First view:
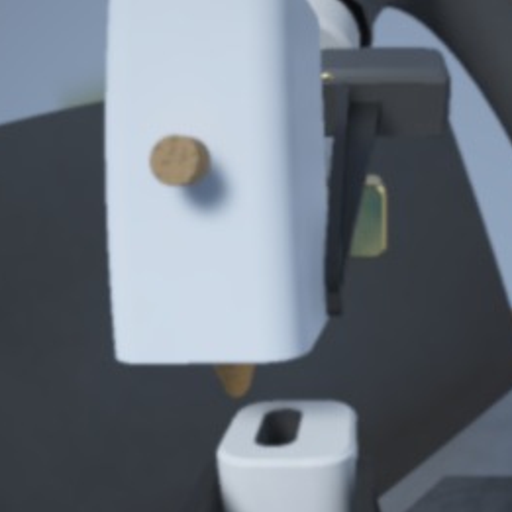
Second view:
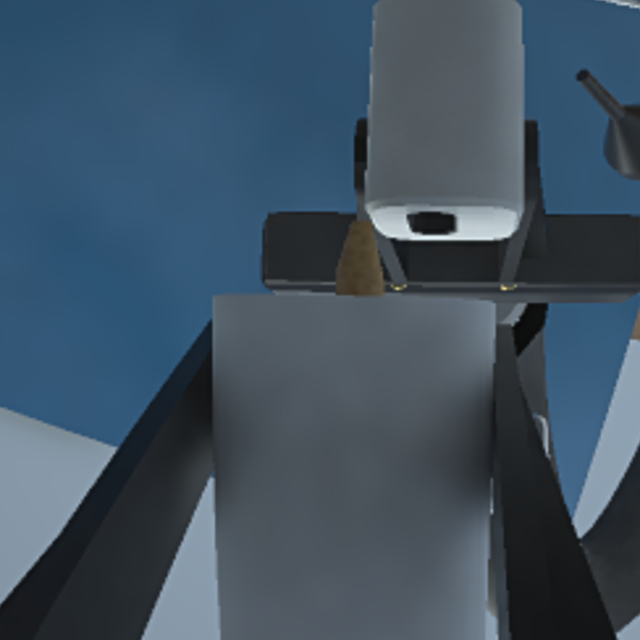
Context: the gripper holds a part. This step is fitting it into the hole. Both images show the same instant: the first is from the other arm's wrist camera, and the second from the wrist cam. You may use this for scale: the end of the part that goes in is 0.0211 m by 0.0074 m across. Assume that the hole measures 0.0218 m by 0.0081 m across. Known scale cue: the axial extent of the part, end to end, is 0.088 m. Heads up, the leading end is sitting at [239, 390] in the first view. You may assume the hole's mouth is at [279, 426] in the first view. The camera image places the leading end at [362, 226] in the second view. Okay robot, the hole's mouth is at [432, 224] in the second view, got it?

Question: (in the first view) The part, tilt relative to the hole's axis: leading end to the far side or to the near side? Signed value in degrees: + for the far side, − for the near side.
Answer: 0
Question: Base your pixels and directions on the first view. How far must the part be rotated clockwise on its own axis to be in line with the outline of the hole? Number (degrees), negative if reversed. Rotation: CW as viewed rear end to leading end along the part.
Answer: -4
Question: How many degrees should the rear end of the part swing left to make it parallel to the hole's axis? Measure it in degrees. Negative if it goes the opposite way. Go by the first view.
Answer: 0
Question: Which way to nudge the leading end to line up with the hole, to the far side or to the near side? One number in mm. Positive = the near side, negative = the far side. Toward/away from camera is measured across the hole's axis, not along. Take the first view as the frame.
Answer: 16.9
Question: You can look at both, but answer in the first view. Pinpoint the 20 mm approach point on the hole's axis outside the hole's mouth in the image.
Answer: [273, 334]
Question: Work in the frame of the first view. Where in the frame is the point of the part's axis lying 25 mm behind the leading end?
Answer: [232, 284]
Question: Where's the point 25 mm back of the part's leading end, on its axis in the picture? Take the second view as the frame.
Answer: [359, 376]
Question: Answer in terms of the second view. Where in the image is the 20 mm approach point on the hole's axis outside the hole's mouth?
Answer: [431, 333]
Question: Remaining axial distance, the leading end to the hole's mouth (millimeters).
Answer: 3.3 mm
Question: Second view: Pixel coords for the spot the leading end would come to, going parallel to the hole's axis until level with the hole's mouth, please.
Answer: [363, 206]
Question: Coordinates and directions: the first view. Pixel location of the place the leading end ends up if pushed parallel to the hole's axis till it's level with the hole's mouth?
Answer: [240, 403]
